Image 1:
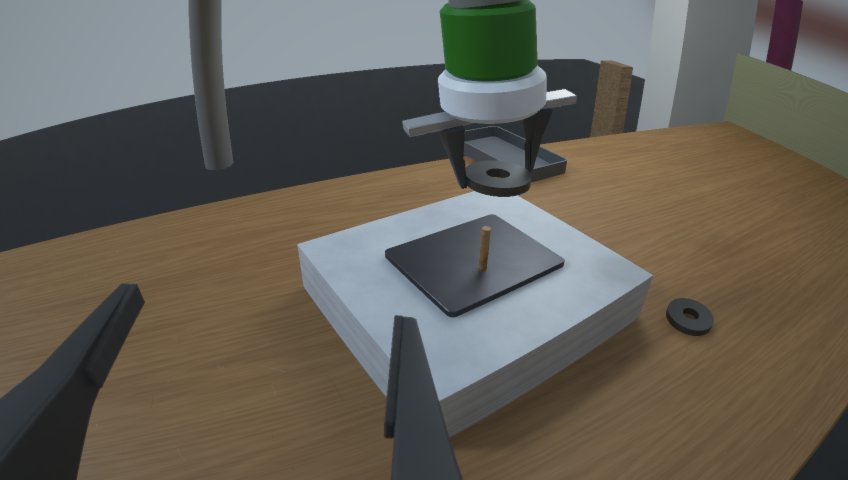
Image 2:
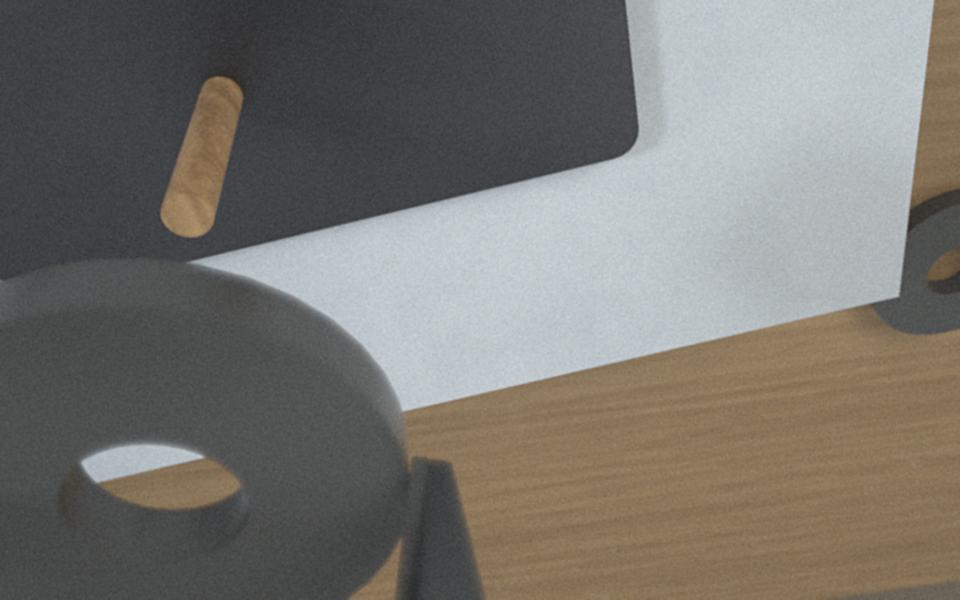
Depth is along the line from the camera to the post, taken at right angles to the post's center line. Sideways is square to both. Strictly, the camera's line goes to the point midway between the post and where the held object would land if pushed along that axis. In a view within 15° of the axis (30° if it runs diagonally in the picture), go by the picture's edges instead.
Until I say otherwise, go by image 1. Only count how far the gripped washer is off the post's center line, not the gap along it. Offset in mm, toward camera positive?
1.3 mm

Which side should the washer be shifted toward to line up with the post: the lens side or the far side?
the far side

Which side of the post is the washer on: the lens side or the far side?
the lens side

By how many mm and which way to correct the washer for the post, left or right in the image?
4.5 mm left
